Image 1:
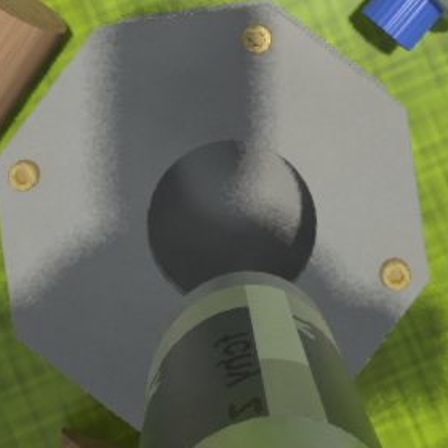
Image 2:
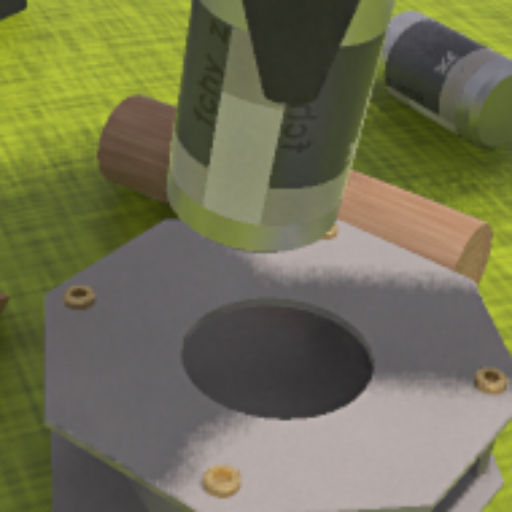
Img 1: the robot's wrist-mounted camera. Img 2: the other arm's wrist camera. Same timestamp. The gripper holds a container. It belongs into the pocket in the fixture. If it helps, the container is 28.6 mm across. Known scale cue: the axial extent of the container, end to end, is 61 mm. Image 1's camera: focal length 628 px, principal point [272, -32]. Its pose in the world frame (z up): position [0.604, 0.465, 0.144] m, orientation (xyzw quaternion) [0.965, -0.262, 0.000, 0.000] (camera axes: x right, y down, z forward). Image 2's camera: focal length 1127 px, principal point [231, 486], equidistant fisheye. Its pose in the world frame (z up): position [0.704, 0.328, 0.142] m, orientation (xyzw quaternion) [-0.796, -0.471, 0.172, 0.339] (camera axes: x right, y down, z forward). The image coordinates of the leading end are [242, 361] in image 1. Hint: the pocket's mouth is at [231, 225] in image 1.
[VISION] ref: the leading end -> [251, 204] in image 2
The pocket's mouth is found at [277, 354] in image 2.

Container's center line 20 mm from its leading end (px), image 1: [254, 443]
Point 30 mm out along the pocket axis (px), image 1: [220, 300]
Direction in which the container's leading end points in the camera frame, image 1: [-0.12, 0.10, 0.99]
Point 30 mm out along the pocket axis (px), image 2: [290, 218]
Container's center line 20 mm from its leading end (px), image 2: [271, 105]
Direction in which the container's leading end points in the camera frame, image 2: [-0.14, 0.60, 0.78]
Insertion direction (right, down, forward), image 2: [-0.05, 0.70, 0.71]
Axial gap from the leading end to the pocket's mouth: 35 mm
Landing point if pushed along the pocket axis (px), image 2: [240, 366]
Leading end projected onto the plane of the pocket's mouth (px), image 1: [250, 258]
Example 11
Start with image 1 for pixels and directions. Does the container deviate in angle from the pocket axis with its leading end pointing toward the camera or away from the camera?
Away
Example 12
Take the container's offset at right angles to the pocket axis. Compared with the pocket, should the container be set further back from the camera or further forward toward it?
Further forward
